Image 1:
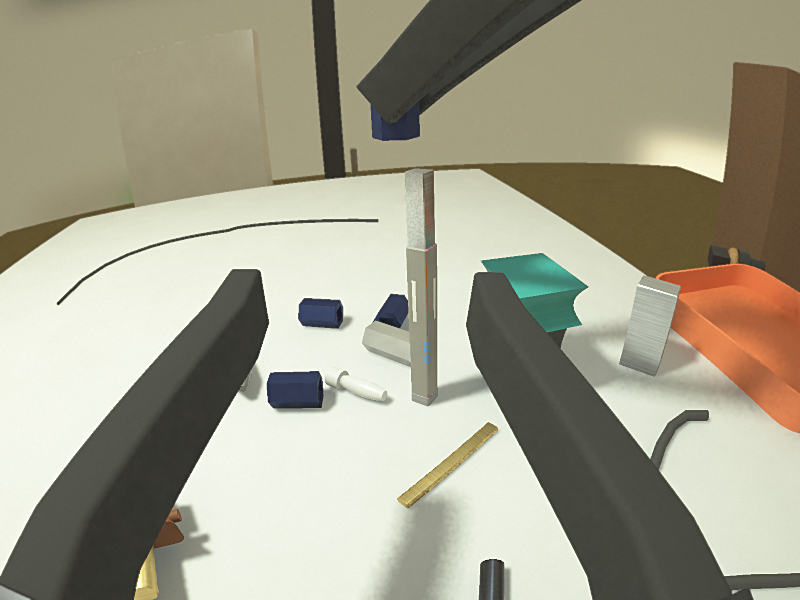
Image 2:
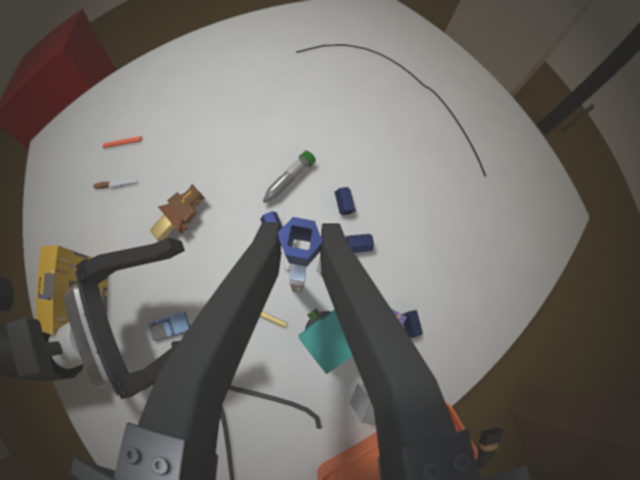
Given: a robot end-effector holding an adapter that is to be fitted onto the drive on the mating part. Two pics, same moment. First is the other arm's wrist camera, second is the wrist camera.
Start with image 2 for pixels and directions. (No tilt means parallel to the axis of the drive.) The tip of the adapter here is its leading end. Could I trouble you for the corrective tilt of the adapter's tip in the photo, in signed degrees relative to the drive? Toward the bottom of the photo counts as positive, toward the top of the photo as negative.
+2°
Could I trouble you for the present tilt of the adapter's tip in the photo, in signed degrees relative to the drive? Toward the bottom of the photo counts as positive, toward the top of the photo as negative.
-2°
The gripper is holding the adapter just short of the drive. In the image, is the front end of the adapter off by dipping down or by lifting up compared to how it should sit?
up
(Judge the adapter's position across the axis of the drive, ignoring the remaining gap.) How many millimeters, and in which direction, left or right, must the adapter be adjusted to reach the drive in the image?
1.6 mm, left
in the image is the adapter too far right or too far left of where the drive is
too far right
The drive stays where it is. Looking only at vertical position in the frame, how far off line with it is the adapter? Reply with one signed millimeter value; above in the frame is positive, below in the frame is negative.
+10.7 mm
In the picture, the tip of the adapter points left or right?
right
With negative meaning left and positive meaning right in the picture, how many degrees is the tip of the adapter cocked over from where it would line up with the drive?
2°
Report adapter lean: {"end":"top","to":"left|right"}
{"end":"top","to":"left"}
